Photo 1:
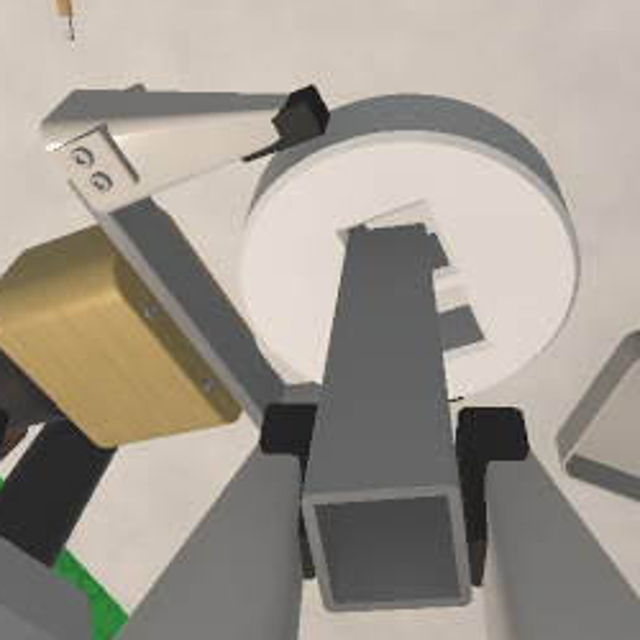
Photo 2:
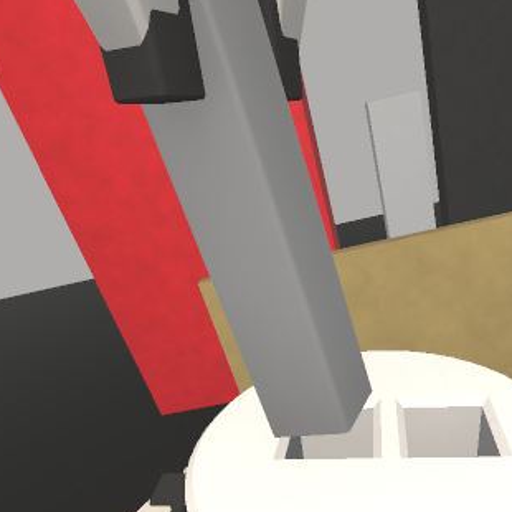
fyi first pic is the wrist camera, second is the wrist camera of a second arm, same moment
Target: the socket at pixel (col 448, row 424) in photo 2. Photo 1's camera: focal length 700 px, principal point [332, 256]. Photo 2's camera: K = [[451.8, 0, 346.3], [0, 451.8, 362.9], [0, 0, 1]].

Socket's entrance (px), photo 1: [438, 329]
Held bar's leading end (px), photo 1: [391, 263]
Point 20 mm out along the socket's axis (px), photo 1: [442, 380]
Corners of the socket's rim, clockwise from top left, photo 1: [389, 313], [461, 291], [486, 344], [417, 364]
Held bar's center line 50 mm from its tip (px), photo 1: [390, 362]
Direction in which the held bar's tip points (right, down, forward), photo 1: [0.08, -0.37, 0.93]
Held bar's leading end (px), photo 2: [324, 412]
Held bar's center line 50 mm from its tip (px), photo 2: [253, 204]
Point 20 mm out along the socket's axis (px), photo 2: [452, 352]
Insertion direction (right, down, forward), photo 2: [0.06, 0.88, 0.48]
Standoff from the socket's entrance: 5.5 mm
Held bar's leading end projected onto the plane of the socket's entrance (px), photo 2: [326, 430]
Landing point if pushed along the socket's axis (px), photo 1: [391, 250]
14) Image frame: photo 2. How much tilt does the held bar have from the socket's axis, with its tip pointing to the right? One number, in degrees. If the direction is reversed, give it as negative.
+13
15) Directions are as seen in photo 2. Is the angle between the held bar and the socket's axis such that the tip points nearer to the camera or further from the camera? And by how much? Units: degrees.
Nearer, 5 deg
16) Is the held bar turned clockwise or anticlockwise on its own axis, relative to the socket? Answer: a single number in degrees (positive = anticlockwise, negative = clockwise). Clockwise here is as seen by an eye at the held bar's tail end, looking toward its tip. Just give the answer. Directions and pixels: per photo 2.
-15
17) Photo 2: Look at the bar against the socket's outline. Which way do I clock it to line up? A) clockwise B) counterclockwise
B
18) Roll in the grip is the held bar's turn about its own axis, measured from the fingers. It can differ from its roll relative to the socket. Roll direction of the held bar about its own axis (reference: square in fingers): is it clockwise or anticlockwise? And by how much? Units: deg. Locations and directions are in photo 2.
Anticlockwise, 7 deg
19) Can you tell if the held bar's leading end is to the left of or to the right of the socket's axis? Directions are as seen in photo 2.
Left
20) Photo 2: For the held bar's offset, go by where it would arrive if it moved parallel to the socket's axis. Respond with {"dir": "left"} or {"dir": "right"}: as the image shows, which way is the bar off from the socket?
{"dir": "left"}
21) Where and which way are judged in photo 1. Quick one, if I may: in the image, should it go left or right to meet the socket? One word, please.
right
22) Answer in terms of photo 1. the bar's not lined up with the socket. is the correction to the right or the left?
to the right
